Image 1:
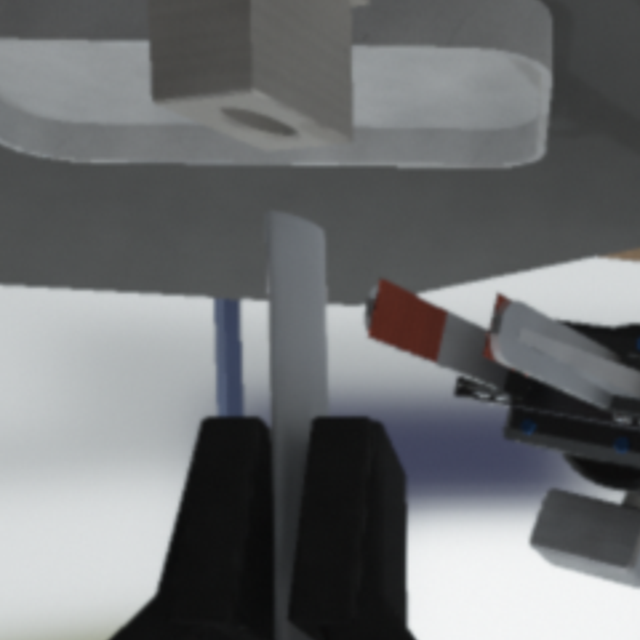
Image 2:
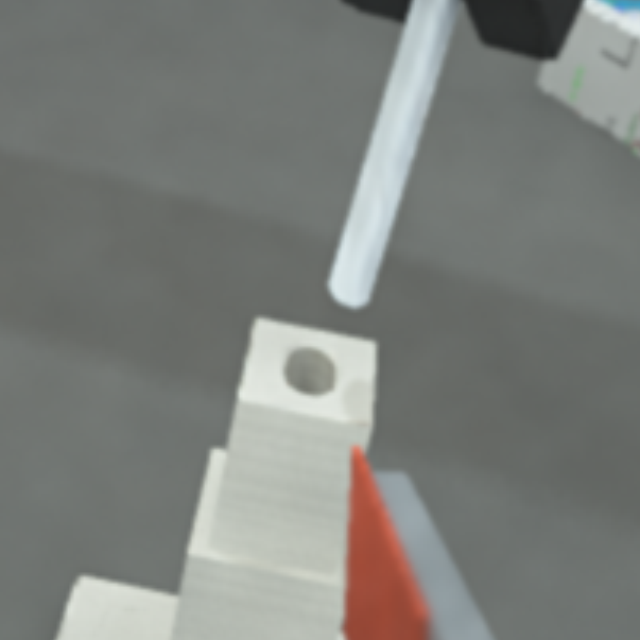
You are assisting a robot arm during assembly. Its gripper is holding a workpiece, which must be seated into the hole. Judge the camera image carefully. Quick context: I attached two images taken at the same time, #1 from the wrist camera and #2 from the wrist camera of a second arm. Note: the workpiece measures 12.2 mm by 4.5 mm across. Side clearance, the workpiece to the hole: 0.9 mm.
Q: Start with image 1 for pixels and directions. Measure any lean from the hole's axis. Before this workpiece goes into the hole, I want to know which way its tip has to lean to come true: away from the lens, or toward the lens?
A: Toward the lens
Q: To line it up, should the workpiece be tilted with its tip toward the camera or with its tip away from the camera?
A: Tilt it 6.5° with its tip toward the camera.
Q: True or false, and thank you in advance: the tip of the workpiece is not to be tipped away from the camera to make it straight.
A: True
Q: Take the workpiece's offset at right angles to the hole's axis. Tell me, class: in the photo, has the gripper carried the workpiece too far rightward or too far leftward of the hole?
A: It has carried it too far rightward.
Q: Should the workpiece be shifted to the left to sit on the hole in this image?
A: Yes
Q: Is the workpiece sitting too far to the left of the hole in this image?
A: No
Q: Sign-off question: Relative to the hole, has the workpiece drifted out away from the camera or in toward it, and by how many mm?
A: Out away from the camera, 2.7 mm
